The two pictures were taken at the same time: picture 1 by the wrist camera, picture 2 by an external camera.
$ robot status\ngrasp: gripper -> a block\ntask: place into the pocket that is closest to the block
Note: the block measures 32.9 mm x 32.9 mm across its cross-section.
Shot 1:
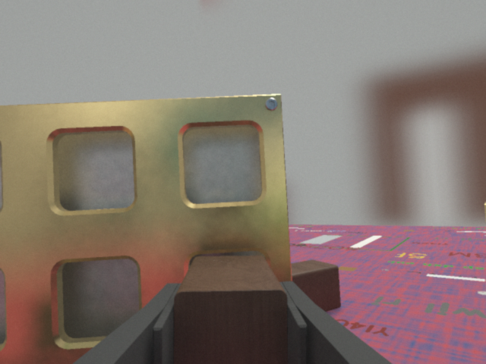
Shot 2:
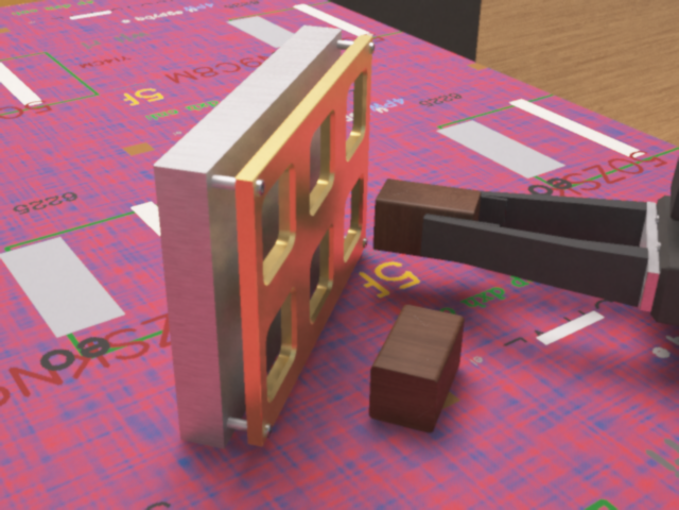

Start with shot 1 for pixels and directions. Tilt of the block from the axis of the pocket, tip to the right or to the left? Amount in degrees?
0°
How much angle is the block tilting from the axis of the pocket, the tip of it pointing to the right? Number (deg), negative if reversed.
0
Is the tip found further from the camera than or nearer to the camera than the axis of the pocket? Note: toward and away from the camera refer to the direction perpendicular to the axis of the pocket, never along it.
nearer
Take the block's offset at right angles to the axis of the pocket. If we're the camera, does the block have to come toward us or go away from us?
away from us
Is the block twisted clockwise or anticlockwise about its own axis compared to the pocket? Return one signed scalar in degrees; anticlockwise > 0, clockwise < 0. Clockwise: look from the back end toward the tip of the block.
-3
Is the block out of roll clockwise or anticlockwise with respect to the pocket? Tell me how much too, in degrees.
clockwise, 3°
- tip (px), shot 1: [229, 292]
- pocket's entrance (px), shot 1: [228, 292]
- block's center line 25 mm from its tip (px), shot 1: [230, 311]
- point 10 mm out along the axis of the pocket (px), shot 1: [229, 299]
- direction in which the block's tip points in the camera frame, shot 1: [-0.05, 0.04, 1.00]
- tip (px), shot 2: [380, 213]
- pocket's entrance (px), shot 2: [354, 217]
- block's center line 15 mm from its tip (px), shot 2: [405, 217]
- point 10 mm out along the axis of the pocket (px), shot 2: [370, 219]
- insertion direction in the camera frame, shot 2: [-0.96, -0.15, 0.23]
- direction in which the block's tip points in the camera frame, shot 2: [-0.96, -0.15, 0.23]
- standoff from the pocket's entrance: 16 mm
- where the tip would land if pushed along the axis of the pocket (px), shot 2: [354, 209]
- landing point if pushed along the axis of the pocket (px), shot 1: [229, 283]
